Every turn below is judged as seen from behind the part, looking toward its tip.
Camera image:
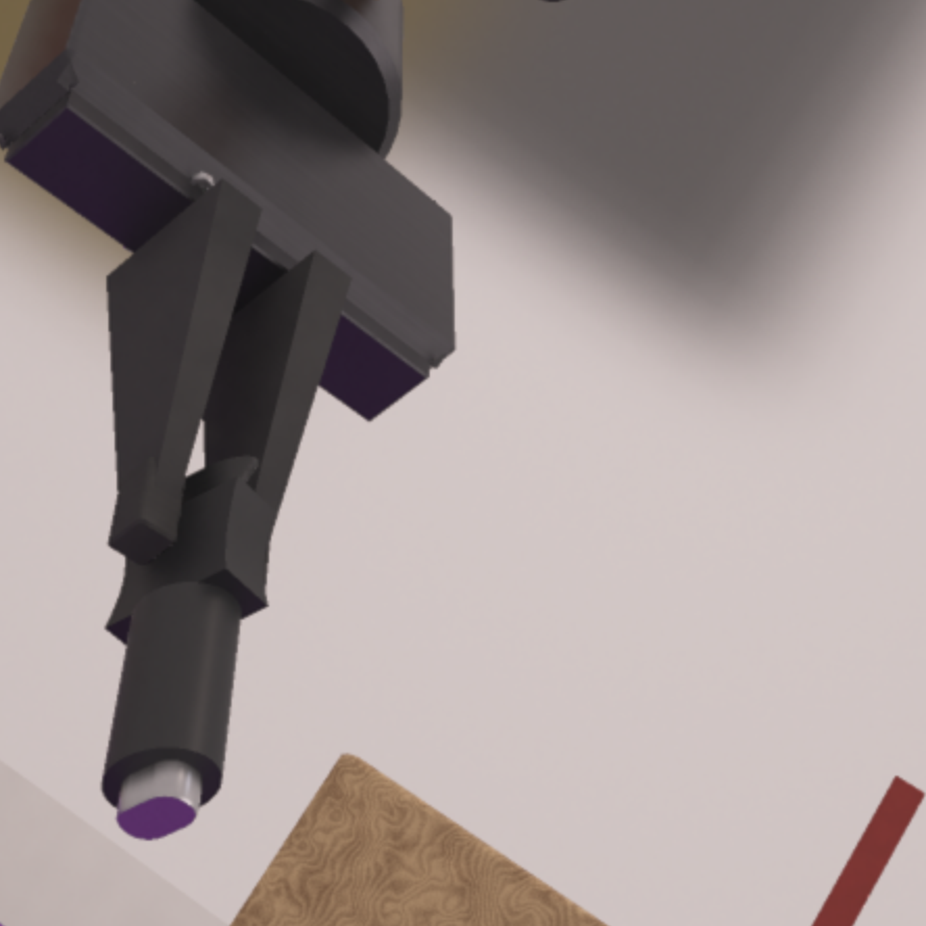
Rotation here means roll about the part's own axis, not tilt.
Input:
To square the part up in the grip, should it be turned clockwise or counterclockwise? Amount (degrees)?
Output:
11.0° clockwise
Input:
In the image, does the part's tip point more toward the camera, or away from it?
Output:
toward
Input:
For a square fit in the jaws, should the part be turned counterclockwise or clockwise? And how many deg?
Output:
11.0° clockwise
